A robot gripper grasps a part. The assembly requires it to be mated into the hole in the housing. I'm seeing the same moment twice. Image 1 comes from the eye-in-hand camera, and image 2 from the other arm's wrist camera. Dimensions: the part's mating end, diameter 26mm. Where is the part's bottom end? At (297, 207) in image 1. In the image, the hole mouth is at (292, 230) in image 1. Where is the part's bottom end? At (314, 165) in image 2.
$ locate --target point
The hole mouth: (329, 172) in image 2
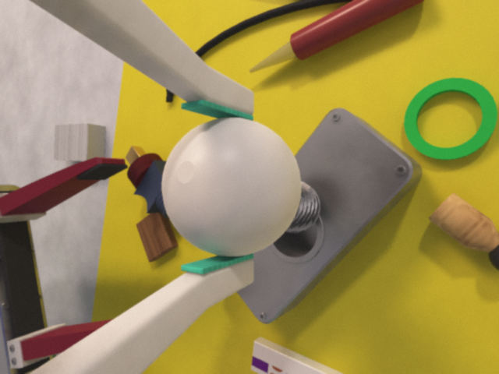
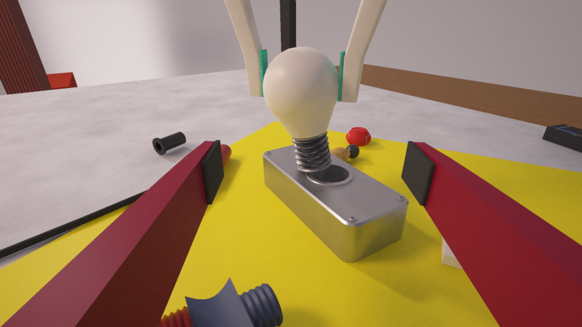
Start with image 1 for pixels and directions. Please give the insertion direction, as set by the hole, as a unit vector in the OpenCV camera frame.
[0.56, 0.00, 0.83]
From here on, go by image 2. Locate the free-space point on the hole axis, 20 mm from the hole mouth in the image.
(331, 147)
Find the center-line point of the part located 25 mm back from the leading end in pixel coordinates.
(309, 133)
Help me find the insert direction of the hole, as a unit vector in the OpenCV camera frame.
[0.02, 0.89, 0.45]
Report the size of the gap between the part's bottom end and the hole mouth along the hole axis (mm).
2 mm
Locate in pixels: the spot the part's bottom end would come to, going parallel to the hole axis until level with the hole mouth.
(314, 168)
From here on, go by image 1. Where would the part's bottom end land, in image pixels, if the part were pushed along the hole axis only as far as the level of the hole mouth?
(299, 207)
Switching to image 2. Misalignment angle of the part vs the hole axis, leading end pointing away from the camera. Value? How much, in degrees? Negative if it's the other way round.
-2.8
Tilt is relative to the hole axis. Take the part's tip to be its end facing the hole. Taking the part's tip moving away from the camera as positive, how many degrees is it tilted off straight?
-2.8°
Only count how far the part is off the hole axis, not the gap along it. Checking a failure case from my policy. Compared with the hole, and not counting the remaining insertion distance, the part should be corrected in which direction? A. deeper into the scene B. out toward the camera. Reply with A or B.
B
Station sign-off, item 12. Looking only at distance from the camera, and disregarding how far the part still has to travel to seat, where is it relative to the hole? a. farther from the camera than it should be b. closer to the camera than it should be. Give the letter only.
a
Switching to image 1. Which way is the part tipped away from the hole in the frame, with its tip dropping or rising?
dropping
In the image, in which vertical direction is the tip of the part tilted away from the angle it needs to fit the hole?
Down
